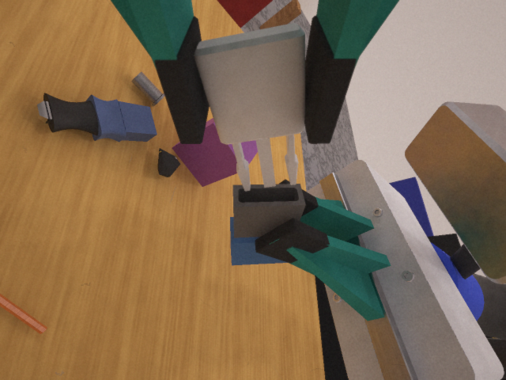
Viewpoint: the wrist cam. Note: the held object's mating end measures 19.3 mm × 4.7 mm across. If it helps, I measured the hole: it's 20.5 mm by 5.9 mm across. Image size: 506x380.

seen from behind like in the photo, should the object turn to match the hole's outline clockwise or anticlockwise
anticlockwise
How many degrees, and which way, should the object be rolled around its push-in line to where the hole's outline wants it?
2.0° counterclockwise.
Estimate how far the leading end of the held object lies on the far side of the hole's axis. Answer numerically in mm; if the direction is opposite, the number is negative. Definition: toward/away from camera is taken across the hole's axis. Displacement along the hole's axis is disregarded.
3.3
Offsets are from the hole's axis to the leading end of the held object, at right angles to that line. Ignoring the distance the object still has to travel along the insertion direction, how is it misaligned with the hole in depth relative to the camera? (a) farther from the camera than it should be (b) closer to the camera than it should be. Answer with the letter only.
a
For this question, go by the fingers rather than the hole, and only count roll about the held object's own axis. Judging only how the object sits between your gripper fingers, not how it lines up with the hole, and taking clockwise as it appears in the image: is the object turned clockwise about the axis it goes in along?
No
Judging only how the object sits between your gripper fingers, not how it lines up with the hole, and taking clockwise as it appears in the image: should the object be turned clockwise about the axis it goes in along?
Yes
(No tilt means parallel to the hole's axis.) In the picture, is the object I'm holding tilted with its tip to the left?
No
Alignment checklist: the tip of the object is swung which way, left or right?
right
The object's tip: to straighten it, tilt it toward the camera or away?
Away, by 2.3°.
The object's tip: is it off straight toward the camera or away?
Toward, by 2.3°.
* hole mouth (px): x=268, y=194
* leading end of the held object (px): x=269, y=183
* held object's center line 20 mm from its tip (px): x=262, y=132
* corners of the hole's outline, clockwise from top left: x=237, y=188, x=296, y=187, x=299, y=200, x=238, y=202
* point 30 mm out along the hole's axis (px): x=280, y=118
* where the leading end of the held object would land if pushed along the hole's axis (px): x=269, y=187
